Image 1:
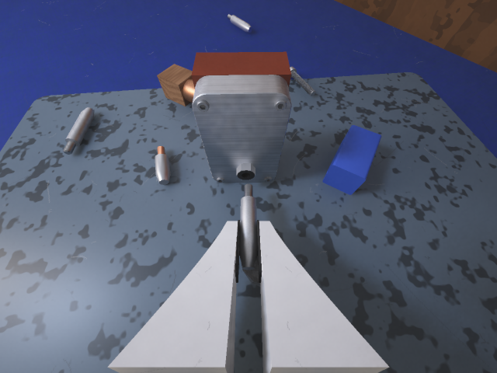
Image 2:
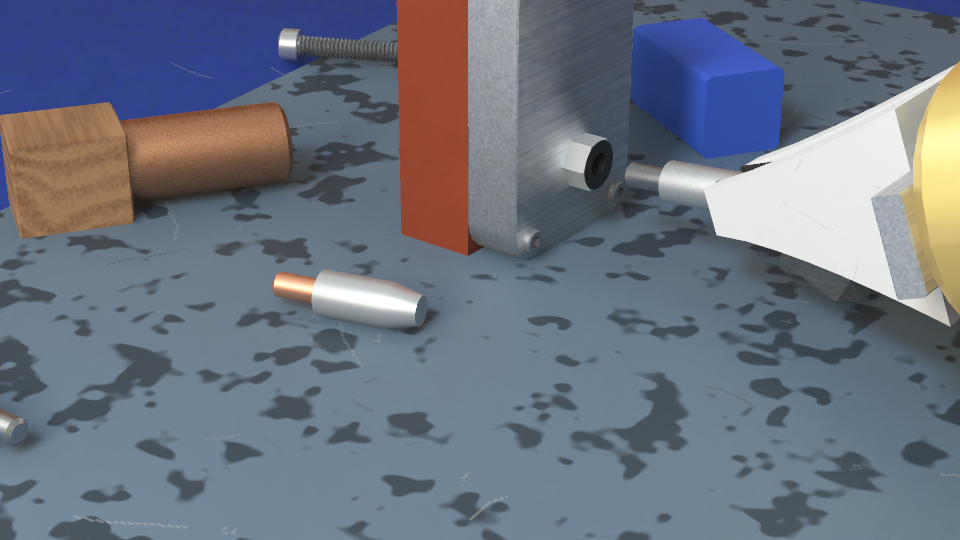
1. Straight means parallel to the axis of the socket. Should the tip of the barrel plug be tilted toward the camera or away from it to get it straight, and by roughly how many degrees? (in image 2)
Toward the camera, 3.5°
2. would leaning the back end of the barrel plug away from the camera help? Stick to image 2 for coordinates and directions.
yes
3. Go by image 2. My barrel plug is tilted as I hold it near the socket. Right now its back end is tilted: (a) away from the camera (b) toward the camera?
b
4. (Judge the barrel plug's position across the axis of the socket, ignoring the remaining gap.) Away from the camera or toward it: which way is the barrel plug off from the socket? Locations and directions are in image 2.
away
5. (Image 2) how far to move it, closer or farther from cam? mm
closer, 1.7 mm
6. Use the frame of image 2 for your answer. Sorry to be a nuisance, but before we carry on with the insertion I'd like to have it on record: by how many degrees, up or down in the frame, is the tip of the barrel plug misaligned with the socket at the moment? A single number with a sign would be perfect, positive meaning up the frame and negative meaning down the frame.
-4.7°
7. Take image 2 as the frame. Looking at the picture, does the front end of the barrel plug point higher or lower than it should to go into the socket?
lower
